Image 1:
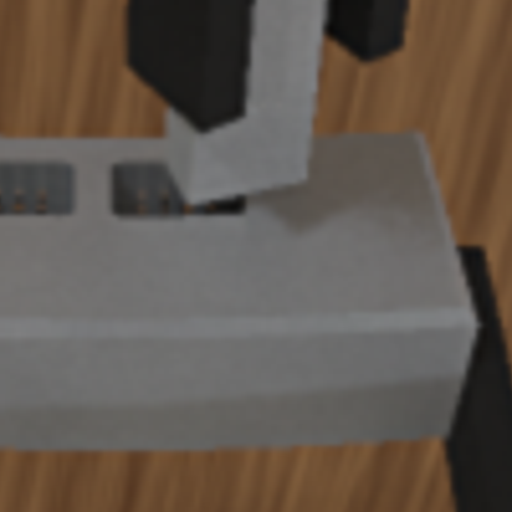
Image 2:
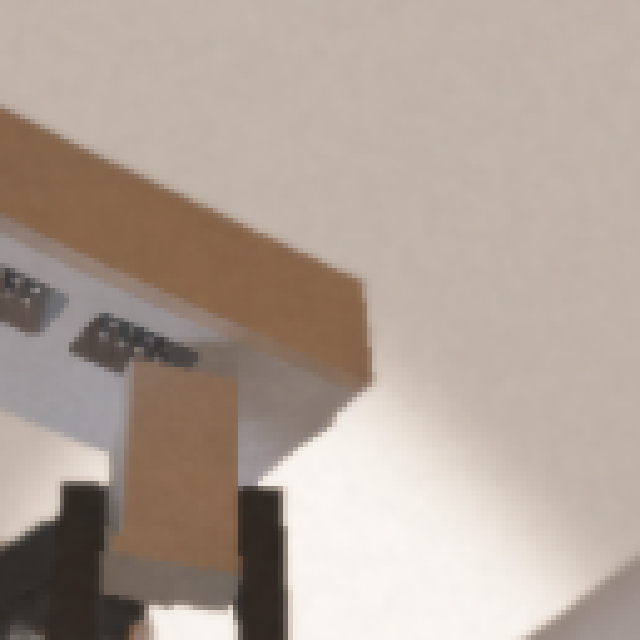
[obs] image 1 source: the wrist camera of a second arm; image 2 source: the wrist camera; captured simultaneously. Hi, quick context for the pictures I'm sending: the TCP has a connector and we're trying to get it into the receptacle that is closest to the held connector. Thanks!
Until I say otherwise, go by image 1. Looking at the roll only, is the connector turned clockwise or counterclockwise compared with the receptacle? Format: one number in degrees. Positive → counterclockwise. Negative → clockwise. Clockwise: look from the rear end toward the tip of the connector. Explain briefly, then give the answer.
Across its tip, its midline runs from (174, 184) to (294, 160)
Matched to the receptacle, that would run from (171, 173) to (298, 170)
So it's rolled about 16° counterclockwise
So: 16

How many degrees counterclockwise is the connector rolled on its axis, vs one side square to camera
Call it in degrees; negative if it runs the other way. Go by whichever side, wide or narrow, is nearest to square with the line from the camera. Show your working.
Across its tip, its midline runs from (174, 184) to (294, 160)
Square to the camera, that would run from (171, 167) to (298, 176)
So it's rolled about 23° counterclockwise
So: 23

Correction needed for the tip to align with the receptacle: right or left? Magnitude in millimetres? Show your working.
Tip at (235, 172), receptacle at (177, 188)
Gap along the axis ≈ 2.0 mm
Pushed straight in, it lands at (233, 189)
Its miss has a component of 56.4 px right
Scale that way ≈ 11.48 px/mm
Offset = 56.4 / 11.48 = 4.9 mm
So: Left, 4.9 mm

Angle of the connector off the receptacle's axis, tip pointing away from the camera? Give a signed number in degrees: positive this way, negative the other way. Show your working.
Tip at (235, 172)
10 mm back along its center line: (242, 81)
If it were straight, that would be at (242, 82)
The difference has a component of 1.0 px farther from the camera
At about 7.28 px/mm, that's 1.0 / 7.28 = 0.1 mm
Its rear end leans asin(0.1 / 10) = 1° that way, so its tip points closer to the camera
So: -1

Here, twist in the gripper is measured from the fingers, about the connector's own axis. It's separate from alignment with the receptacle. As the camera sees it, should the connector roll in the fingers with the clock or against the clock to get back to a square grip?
against the clock

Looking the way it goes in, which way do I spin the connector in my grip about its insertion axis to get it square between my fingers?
Counterclockwise

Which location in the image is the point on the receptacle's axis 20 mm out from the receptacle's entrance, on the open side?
(187, 3)

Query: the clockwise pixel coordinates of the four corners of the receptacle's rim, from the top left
(109, 162), (240, 161), (247, 215), (110, 216)

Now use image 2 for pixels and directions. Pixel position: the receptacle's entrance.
(134, 353)

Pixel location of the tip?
(175, 387)

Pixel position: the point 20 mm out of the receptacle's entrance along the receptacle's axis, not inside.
(123, 518)

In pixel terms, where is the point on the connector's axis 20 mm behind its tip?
(171, 553)

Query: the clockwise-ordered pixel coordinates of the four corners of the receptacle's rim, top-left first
(101, 310), (204, 355), (165, 393), (64, 350)

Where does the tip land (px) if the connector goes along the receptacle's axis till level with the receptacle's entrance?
(176, 372)

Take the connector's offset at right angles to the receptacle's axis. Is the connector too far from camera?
Yes

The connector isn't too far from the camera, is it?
Yes, it is.
